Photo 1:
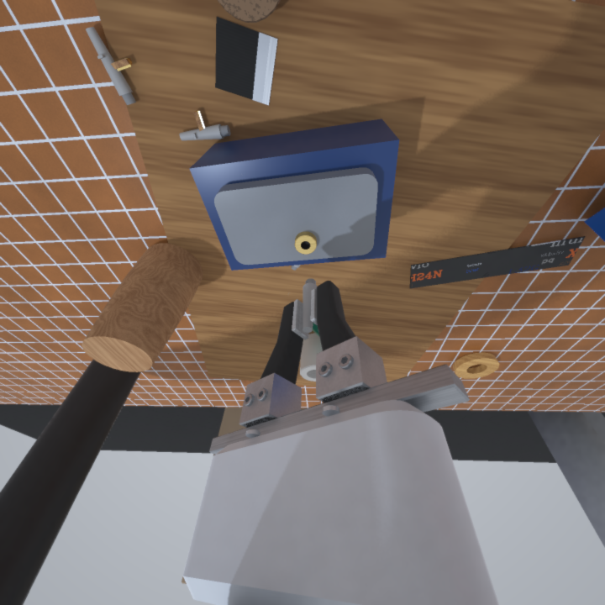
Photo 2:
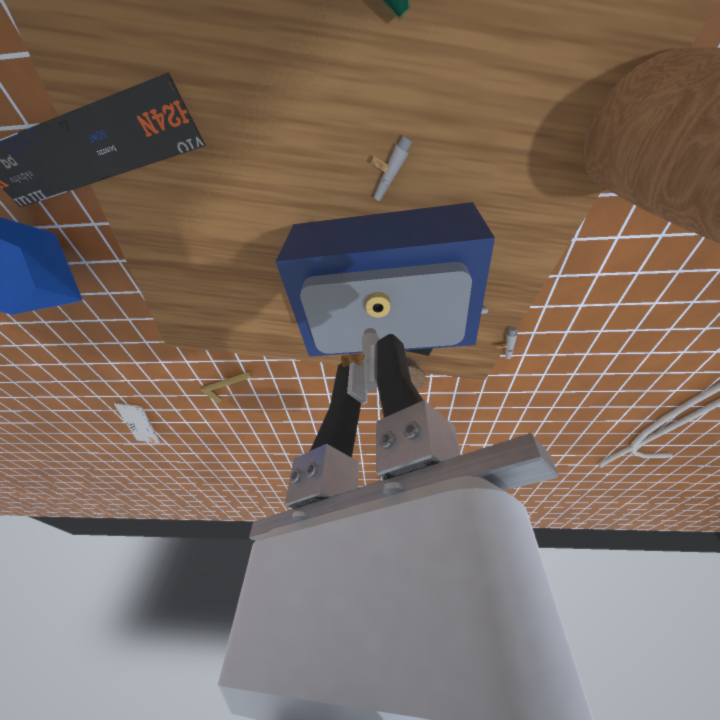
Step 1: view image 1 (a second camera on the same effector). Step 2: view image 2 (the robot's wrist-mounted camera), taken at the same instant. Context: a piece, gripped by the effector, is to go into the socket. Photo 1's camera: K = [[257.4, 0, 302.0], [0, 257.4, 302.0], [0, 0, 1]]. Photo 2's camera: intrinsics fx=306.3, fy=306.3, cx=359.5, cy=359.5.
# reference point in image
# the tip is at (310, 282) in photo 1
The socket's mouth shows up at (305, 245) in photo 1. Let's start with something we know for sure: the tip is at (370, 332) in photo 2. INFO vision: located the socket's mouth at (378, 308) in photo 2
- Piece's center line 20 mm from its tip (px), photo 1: (308, 309)
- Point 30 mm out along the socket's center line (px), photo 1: (303, 277)
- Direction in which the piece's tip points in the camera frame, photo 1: [0.07, -0.73, 0.68]
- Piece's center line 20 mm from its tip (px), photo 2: (370, 363)
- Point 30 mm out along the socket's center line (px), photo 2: (378, 346)
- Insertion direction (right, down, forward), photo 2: [0.04, -0.71, 0.70]
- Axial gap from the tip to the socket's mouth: 27.2 mm
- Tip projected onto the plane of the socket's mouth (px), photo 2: (371, 298)
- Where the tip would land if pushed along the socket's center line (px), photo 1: (311, 253)
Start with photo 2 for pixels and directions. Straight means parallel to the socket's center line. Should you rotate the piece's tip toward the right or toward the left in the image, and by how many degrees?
Toward the right, 2°
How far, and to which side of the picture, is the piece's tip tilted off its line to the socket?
2° to the left
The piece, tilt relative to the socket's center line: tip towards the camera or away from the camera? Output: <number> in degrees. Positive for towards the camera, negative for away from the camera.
-1
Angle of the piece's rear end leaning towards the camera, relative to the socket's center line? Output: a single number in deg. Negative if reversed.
1
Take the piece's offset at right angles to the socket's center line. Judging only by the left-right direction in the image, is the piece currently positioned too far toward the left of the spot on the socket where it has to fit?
Yes
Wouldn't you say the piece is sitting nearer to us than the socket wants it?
Yes
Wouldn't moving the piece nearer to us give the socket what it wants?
No
